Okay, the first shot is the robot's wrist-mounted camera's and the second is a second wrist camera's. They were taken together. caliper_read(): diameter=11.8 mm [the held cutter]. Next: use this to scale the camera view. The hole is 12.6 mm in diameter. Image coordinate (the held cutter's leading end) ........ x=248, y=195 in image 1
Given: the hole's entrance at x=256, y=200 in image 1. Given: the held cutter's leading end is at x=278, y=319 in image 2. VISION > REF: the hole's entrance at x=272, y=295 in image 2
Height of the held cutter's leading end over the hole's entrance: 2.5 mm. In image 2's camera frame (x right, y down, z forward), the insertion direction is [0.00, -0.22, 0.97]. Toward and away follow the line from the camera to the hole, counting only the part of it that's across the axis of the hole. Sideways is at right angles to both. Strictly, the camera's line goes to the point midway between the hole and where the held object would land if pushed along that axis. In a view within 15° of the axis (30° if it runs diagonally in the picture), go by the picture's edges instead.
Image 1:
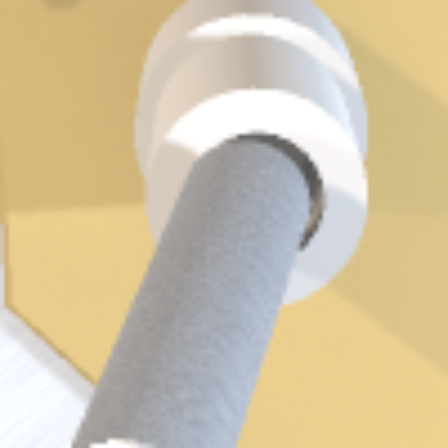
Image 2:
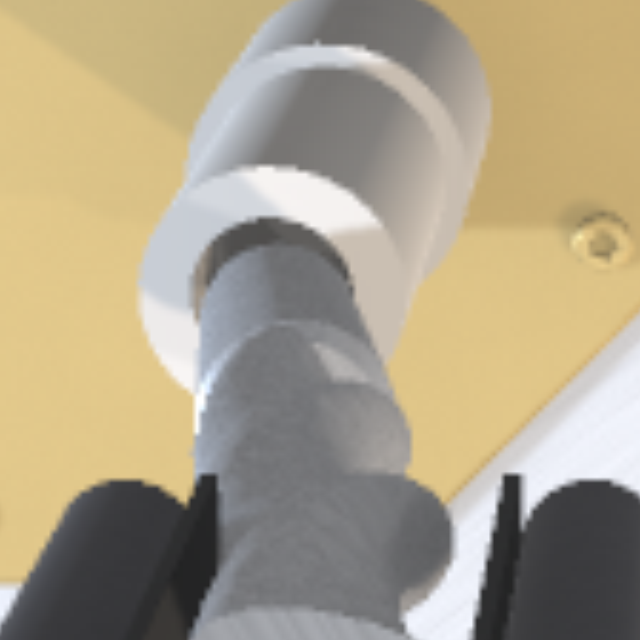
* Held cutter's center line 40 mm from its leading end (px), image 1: x=168, y=410
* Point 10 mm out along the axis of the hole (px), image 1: x=258, y=225
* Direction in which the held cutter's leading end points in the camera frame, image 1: [0.17, -0.56, 0.81]
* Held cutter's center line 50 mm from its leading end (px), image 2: x=294, y=408
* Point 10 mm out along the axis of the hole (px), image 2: x=252, y=338
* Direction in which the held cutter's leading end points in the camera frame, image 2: [-0.17, -0.01, 0.99]
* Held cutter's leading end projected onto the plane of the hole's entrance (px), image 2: x=283, y=308
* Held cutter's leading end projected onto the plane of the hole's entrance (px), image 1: x=248, y=189

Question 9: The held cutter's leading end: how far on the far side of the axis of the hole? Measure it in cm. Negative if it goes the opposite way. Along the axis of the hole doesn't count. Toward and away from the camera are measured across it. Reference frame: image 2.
0.06

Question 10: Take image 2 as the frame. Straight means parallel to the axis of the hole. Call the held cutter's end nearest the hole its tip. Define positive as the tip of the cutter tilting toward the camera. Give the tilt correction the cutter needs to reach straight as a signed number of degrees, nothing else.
15

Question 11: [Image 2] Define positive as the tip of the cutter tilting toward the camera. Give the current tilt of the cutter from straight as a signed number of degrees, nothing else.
-15

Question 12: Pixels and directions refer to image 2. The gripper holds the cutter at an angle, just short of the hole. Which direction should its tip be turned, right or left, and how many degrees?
Right, 3 degrees

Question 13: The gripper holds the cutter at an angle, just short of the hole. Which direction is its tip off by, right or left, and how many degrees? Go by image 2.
Left, 3 degrees
